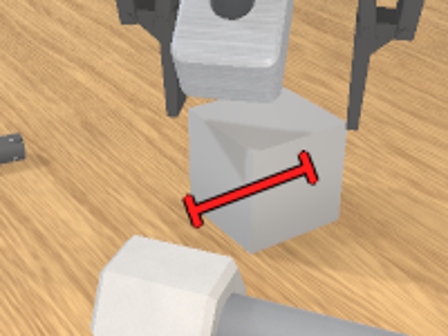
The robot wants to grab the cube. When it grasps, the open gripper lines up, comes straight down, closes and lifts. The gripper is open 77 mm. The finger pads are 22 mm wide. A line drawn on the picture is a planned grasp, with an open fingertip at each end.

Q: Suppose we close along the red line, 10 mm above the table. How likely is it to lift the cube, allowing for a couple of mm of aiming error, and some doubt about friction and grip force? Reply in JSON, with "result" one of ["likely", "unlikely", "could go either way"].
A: {"result": "likely"}
